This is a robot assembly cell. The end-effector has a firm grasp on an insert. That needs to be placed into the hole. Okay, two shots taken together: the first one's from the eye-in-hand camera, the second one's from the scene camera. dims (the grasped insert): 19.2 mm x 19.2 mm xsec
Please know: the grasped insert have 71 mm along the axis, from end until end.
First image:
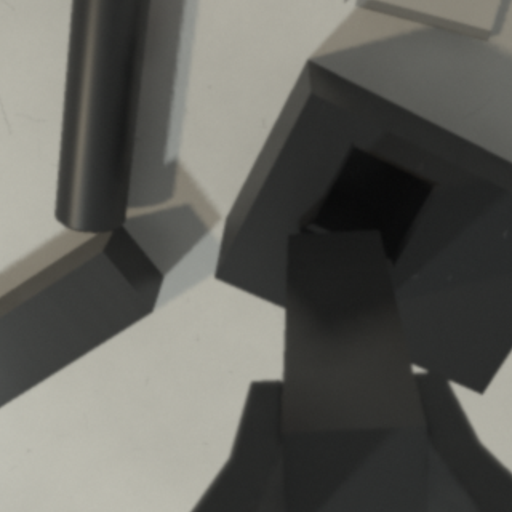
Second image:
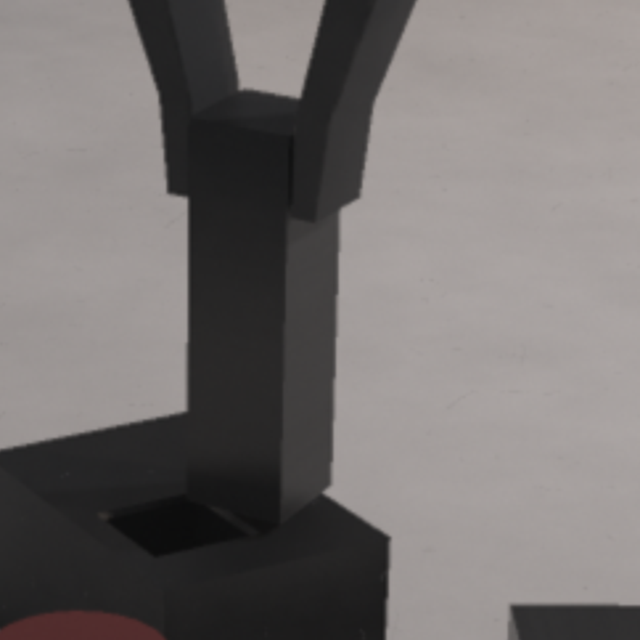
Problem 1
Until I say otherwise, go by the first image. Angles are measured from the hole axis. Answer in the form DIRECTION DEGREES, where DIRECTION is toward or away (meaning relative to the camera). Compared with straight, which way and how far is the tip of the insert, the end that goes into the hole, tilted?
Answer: away 2
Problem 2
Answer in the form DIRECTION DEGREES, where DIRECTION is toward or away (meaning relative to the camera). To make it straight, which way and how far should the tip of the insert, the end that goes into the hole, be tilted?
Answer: toward 2
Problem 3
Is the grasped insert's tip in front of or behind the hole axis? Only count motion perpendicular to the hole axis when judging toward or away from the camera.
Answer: behind
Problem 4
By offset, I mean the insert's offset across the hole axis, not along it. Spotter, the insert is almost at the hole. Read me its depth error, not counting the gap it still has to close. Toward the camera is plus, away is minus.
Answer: -12.7 mm
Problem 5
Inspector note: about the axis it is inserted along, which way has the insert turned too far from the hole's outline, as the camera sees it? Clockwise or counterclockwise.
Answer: counterclockwise
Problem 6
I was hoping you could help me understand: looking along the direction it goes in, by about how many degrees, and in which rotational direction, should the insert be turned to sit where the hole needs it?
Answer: 29° clockwise
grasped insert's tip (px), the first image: [335, 274]
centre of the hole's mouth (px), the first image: [373, 206]
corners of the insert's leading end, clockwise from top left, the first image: [287, 234], [379, 230], [380, 312], [292, 316]
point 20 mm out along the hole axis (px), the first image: [383, 244]
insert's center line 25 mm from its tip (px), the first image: [340, 329]
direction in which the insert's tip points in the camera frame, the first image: [-0.04, -0.31, 0.95]
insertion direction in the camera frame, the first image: [-0.05, -0.34, 0.94]
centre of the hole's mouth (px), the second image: [177, 523]
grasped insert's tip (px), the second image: [259, 492]
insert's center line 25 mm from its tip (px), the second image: [261, 363]
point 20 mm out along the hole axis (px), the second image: [178, 418]
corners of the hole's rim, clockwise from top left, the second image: [102, 514], [196, 493], [252, 532], [156, 554]
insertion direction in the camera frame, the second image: [-0.03, 0.90, 0.43]
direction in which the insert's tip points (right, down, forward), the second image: [-0.02, 0.89, 0.45]
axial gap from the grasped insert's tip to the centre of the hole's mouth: 2.8 mm
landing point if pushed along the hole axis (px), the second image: [259, 506]
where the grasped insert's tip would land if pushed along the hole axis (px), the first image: [334, 268]
